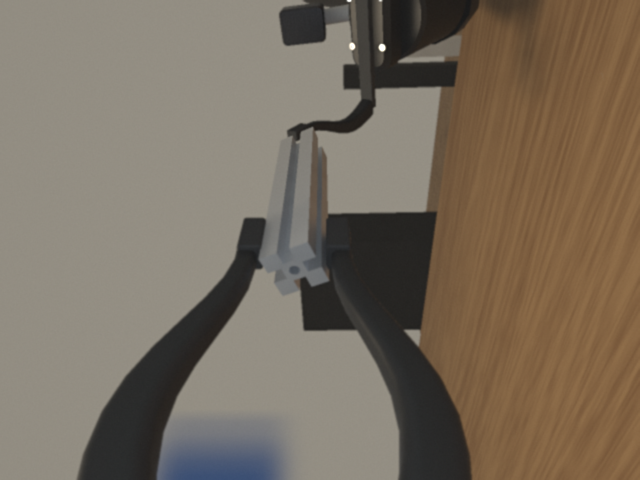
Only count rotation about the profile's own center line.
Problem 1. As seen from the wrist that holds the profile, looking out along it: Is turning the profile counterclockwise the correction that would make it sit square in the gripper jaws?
no
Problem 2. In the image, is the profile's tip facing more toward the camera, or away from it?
away
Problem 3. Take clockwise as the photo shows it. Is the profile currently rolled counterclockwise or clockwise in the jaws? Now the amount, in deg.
23 degrees counterclockwise
